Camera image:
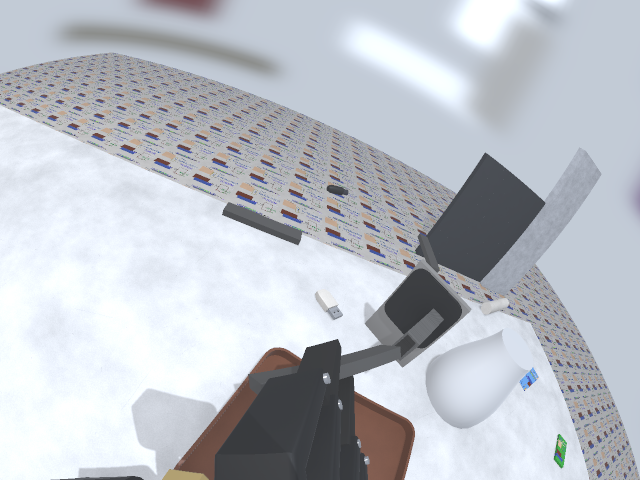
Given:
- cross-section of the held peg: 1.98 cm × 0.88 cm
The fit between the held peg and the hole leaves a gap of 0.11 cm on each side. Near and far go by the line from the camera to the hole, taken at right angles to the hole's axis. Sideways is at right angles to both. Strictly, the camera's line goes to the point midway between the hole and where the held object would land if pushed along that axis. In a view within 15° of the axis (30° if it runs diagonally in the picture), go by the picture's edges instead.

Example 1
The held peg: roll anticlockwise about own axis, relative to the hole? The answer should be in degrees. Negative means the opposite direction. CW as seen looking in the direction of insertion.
-36

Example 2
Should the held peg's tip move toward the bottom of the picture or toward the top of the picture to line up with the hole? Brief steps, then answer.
Leading end at (390, 351), hole at (403, 346)
Gap along the axis ≈ 14.4 mm
Pushed straight in, it lands at (400, 343)
Its miss has a component of 5.0 px toward the top of the picture
Scale that way ≈ 1.24 px/mm
Offset = 5.0 / 1.24 = 4.0 mm
Answer: down

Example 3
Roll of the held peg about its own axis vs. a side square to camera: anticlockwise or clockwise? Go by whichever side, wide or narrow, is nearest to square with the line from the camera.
clockwise

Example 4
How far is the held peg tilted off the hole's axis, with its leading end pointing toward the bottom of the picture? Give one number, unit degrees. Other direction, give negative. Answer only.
15
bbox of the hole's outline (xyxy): [391, 334, 417, 358]
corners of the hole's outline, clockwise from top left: (391, 348), (407, 334), (417, 344), (399, 358)
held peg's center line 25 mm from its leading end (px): (365, 359)
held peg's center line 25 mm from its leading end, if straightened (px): (371, 366)
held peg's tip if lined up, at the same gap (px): (394, 355)
